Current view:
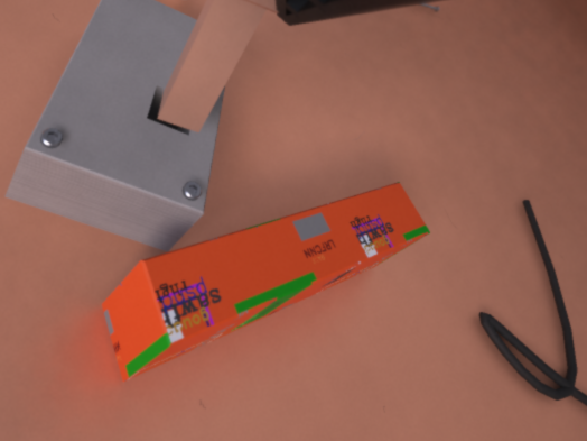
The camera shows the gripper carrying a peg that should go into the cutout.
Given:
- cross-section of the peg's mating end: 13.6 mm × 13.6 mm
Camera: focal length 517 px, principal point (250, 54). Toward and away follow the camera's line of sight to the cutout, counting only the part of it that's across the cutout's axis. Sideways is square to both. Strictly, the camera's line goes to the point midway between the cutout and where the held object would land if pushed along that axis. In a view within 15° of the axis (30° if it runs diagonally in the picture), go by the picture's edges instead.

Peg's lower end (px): (180, 111)
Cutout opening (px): (172, 109)
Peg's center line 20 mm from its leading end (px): (204, 65)
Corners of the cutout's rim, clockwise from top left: (156, 85), (196, 102), (188, 135), (146, 118)
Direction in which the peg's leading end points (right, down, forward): [-0.42, 0.75, 0.51]
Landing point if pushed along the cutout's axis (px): (167, 131)
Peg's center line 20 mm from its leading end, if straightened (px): (207, 73)
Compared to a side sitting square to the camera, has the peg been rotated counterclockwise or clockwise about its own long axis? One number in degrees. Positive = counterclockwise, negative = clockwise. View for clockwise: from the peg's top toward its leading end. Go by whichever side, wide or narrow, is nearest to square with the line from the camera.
11.0
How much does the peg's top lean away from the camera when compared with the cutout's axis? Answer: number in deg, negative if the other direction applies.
6.9
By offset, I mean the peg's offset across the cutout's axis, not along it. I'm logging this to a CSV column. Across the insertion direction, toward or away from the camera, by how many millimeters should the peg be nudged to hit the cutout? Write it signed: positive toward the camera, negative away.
-9.3
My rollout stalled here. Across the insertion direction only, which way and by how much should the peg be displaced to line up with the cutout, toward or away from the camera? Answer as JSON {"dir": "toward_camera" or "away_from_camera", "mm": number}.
{"dir": "away_from_camera", "mm": 9.3}
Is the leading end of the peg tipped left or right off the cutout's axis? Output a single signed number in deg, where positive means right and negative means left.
6.1
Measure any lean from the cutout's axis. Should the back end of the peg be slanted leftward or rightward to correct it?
It should be slanted rightward.
